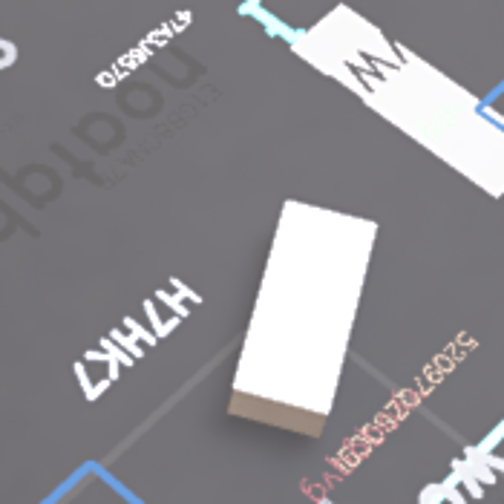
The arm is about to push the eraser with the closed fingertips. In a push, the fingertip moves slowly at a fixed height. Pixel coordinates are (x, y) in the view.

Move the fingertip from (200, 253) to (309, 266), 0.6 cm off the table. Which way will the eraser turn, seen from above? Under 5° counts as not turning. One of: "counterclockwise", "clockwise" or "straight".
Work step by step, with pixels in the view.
In the view, it goes mostly right.
The center of mass is at (302, 317).
The push's line passes above the center of mass.
Pushing right, above the center of mass, turns it clockwise.
Answer: clockwise
